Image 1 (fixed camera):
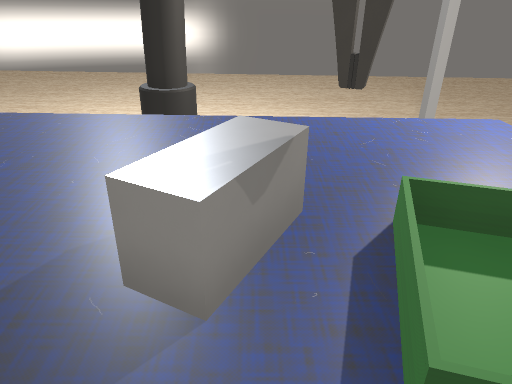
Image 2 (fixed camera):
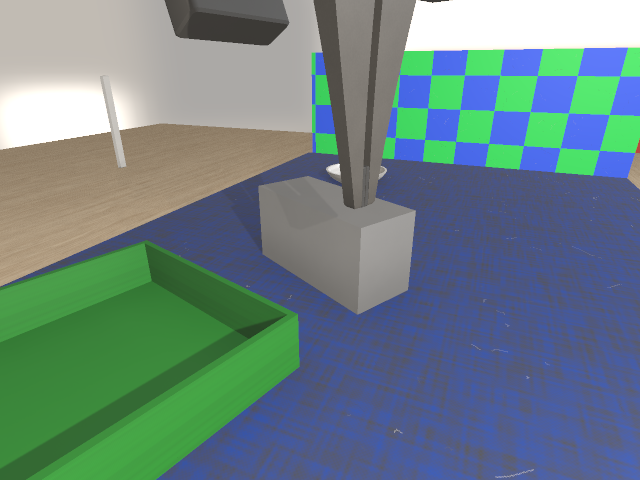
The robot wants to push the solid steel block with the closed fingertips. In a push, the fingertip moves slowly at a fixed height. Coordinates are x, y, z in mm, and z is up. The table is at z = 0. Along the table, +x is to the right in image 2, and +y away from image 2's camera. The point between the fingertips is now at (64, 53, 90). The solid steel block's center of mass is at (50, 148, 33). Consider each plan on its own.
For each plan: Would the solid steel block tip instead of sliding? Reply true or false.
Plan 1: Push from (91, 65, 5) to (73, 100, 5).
false
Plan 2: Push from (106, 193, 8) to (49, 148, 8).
false
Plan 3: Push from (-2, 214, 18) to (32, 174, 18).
false
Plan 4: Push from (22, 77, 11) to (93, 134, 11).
false
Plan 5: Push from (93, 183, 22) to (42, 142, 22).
false
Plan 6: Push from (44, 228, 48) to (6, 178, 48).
false
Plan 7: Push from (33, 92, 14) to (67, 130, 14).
false
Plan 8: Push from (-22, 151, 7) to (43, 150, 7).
false
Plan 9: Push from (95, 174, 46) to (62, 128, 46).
false
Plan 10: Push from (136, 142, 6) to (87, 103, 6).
false
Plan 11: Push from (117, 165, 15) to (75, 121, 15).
false
